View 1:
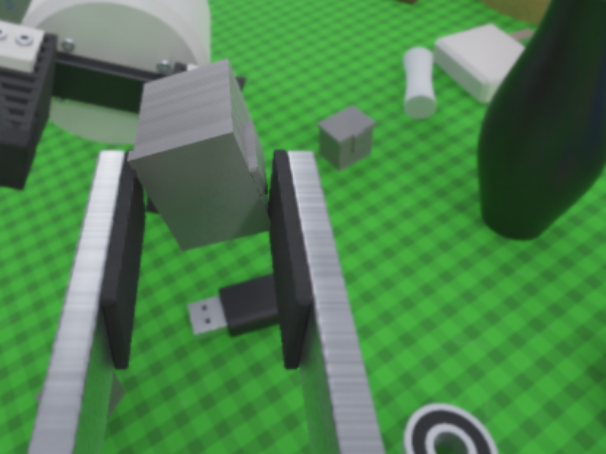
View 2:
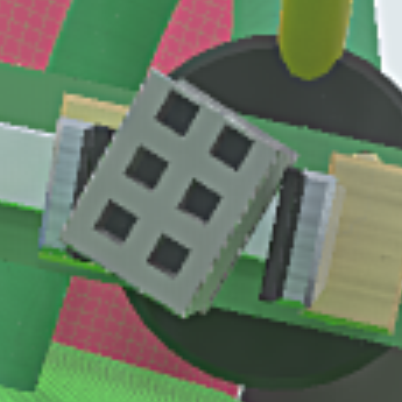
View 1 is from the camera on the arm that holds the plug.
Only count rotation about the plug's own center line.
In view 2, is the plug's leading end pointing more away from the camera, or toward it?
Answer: Toward
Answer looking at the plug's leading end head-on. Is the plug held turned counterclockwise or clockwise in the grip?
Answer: Clockwise
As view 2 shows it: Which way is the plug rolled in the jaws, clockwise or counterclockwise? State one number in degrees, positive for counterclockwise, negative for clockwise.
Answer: -20
